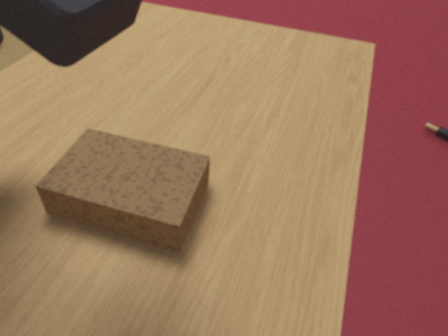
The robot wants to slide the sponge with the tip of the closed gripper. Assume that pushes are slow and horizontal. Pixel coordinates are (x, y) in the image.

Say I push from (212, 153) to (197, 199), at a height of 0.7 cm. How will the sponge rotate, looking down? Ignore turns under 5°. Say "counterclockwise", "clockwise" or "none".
clockwise
